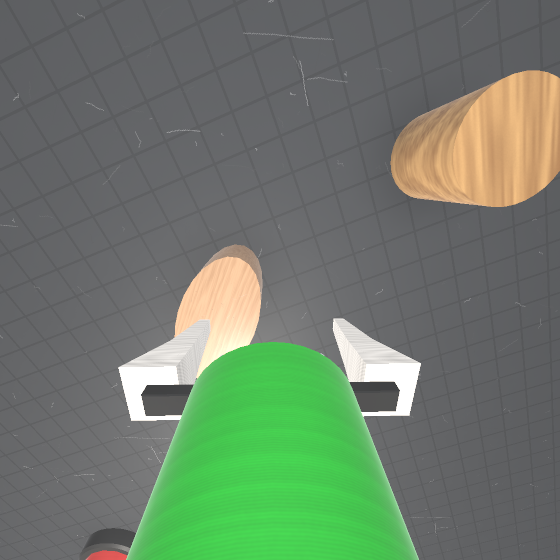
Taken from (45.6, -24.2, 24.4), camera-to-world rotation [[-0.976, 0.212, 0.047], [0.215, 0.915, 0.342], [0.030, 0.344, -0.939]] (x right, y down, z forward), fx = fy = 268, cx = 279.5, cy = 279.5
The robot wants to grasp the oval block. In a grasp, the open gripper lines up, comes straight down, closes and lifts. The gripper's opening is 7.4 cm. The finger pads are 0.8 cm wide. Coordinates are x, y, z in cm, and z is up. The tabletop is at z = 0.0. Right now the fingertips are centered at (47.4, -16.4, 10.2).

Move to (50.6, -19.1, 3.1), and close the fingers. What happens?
It slips out as the fingers close.

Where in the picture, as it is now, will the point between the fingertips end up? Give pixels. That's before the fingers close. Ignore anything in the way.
(226, 261)

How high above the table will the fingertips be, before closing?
3.1 cm

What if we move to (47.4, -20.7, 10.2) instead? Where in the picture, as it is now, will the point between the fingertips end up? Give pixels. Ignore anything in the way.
(254, 256)

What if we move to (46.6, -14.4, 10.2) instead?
(291, 348)

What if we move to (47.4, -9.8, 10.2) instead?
(293, 406)

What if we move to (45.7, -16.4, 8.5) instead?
(296, 306)
